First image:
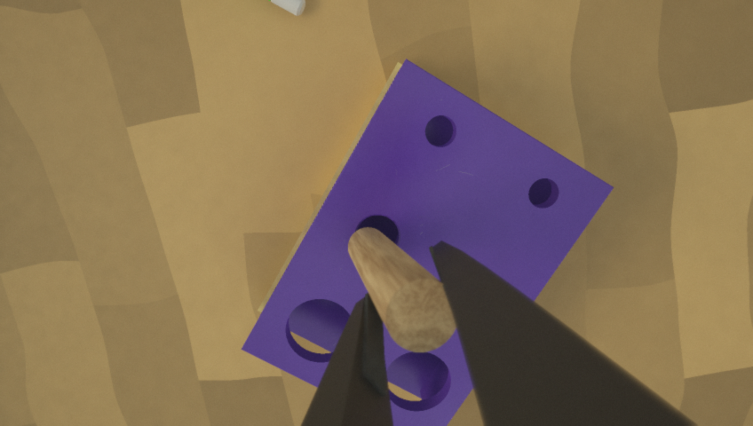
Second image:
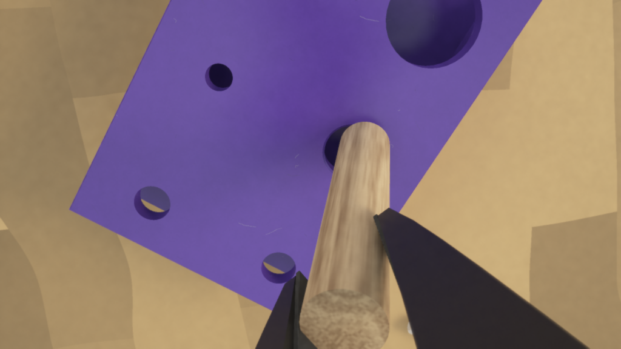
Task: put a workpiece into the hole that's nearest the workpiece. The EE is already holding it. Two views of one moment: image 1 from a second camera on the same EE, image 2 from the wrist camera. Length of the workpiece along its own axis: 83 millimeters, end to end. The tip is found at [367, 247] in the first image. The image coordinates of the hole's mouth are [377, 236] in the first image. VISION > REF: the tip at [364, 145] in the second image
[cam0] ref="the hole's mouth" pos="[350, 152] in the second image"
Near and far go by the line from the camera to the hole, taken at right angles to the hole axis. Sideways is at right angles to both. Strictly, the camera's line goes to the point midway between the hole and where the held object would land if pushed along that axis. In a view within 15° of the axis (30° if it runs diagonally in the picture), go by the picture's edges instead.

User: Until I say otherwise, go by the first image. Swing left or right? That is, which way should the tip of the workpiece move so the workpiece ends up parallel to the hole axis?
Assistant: Right
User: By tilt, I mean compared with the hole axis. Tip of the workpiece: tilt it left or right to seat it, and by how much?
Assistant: Right by 8°
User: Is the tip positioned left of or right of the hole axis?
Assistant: Left
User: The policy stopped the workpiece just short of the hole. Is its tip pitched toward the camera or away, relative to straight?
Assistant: Its tip is pitched away from the camera.
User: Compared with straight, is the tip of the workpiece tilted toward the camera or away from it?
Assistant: The tip is tilted 7° away from the camera.
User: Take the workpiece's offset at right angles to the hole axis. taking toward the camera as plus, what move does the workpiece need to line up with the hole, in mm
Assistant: +3.3 mm
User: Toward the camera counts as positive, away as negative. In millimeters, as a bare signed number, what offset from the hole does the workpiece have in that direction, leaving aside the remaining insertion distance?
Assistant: -3.3
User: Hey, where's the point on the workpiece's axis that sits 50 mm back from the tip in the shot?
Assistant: [391, 277]
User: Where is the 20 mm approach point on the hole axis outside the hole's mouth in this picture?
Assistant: [378, 251]
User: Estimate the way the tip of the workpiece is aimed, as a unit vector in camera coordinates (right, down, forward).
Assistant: [-0.16, -0.09, 0.98]
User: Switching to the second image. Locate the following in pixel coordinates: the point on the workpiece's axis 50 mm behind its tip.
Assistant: [355, 226]
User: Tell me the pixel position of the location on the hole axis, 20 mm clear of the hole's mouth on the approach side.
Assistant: [356, 171]
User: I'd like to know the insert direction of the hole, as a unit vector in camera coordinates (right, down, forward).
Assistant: [-0.01, -0.30, 0.95]
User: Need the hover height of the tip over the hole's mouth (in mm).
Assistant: 3.7 mm
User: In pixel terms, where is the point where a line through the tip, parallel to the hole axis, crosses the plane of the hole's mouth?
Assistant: [363, 142]
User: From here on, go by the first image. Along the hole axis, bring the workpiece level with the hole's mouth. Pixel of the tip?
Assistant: [367, 244]
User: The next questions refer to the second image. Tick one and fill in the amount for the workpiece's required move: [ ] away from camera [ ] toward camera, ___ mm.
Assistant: Away from camera, 1.6 mm
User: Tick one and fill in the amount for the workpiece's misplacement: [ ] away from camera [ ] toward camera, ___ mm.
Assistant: Toward camera, 1.6 mm
